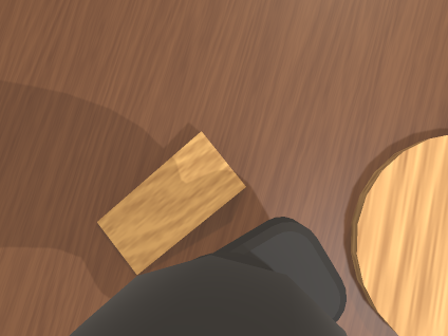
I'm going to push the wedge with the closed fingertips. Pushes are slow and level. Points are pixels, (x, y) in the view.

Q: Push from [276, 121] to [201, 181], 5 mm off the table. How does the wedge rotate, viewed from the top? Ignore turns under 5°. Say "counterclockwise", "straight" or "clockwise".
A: straight
